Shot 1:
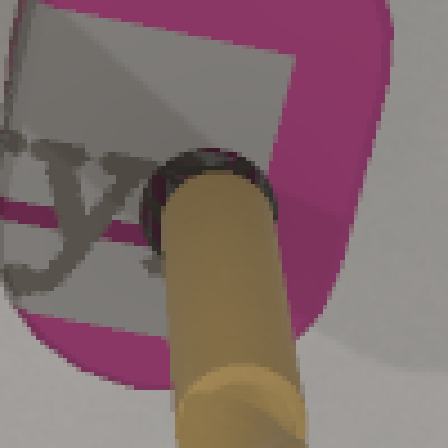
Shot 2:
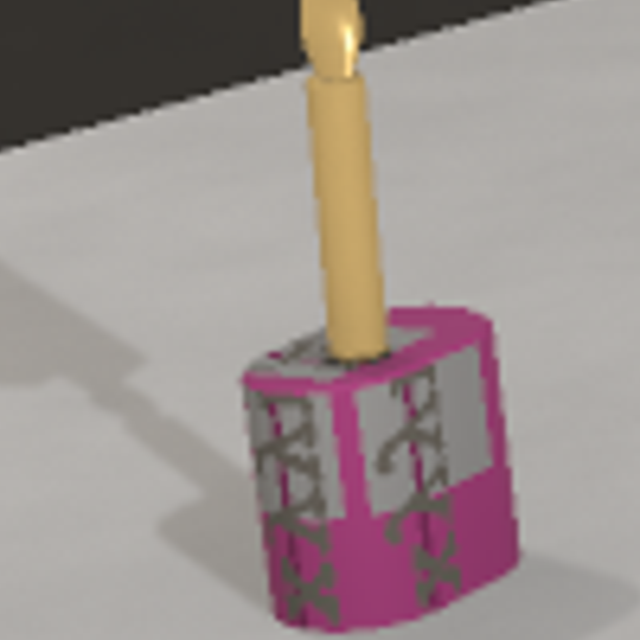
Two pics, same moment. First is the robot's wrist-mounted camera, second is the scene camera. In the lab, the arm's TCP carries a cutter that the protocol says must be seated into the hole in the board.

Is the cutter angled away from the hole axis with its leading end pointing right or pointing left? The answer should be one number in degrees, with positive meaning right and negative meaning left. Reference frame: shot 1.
-1.0

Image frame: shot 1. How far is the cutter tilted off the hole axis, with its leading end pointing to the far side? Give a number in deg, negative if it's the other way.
3.3
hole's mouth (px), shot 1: (208, 212)
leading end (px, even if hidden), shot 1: (217, 221)
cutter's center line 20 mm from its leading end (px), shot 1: (230, 332)
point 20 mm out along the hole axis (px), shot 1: (216, 340)
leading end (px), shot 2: (359, 355)
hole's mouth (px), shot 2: (357, 356)
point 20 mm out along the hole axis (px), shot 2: (337, 200)
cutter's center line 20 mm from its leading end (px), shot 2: (345, 196)
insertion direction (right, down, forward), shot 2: [0.12, 0.92, 0.36]
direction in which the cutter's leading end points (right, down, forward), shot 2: [0.08, 0.94, 0.32]
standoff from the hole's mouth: 0 mm
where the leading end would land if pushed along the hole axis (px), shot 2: (359, 358)
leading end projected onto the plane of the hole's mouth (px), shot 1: (216, 219)

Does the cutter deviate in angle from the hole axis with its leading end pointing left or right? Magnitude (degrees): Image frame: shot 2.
2.3 degrees left

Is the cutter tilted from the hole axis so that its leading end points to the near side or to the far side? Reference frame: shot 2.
near side

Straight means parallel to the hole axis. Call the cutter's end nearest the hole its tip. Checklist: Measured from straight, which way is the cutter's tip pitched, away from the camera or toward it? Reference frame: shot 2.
The tip is pitched 2.6° toward the camera.

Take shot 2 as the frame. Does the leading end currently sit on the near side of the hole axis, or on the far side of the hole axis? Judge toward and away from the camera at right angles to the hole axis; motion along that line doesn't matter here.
near side
